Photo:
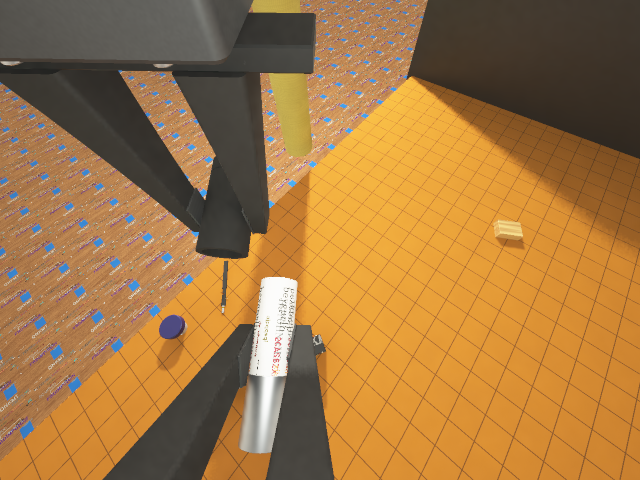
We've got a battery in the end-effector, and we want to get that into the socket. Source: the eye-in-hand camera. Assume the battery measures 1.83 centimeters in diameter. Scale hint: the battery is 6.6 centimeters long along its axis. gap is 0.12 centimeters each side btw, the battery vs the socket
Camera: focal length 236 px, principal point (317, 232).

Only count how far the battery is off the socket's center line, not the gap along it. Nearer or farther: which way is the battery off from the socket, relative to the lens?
Nearer
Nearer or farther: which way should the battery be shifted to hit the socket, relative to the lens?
Farther
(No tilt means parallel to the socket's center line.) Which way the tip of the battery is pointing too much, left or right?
It points too much to the right.
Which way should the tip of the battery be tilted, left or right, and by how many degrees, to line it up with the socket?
Left, 2 degrees
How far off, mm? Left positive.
-30.4 mm
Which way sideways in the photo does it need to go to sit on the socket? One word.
left
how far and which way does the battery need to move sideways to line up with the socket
30.4 mm left
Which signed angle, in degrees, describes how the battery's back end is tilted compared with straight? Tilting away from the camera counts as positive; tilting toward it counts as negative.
-7°
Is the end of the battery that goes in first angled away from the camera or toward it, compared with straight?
away
